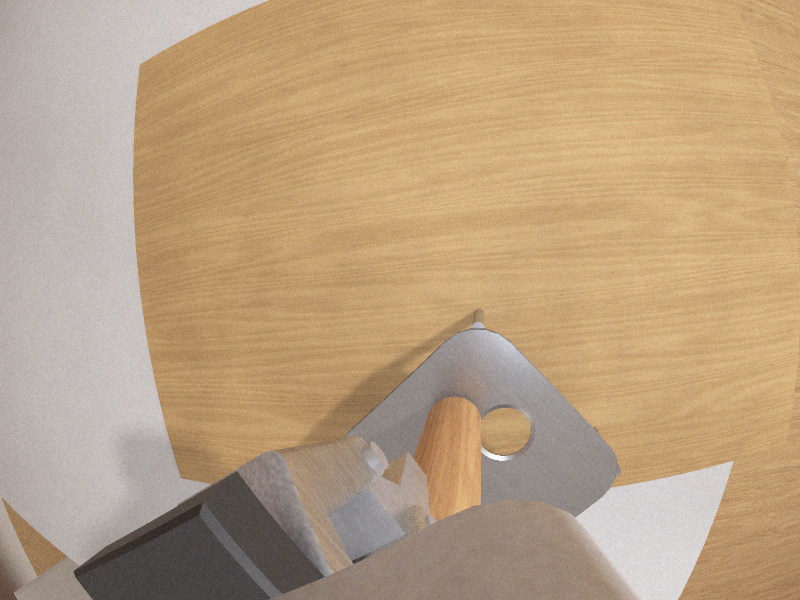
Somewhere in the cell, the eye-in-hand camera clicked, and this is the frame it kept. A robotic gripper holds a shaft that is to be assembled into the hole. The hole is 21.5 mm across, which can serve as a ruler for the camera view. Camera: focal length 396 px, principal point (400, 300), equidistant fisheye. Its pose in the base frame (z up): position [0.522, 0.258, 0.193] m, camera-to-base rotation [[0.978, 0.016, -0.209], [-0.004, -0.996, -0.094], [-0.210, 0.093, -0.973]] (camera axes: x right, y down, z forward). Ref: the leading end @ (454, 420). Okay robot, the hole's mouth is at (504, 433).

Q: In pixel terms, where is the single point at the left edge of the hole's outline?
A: (477, 432)
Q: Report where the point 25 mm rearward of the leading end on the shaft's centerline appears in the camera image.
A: (449, 447)
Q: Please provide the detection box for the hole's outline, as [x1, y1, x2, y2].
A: [477, 408, 531, 456]
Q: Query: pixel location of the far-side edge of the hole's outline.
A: (502, 456)
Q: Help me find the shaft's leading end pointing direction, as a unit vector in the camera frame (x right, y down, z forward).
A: [0.19, -0.08, 0.98]
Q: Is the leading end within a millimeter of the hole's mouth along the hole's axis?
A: Yes
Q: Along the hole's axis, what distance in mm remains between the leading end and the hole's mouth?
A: 0.4 mm
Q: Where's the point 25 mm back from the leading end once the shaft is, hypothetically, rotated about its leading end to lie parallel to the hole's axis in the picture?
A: (448, 447)
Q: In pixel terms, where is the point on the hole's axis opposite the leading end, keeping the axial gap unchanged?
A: (504, 433)
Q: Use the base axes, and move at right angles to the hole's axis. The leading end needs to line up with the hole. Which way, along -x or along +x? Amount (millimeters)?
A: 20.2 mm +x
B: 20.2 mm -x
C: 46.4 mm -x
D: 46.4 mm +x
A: A
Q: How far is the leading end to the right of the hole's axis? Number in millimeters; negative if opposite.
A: -20.2
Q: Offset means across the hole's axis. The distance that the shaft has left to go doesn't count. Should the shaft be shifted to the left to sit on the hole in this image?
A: No
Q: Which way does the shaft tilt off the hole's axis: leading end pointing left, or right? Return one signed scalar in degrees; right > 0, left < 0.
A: -1
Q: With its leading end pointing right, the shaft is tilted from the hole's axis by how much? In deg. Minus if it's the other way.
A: -1
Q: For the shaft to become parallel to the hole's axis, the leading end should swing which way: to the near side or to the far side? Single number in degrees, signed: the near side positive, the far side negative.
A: 1
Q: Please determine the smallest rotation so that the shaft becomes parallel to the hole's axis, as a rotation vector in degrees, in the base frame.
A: [1, -1, 0]
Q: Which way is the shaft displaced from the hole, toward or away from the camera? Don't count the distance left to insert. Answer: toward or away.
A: toward
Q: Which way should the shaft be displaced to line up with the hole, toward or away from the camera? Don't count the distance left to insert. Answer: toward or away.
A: away
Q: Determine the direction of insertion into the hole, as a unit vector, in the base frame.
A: [0.00, 0.00, -1.00]
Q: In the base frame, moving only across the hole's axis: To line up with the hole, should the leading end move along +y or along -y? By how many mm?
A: -y, 5.2 mm
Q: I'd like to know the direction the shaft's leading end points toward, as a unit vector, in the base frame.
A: [-0.02, -0.01, -1.00]
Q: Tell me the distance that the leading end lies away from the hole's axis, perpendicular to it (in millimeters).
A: 20.8 mm
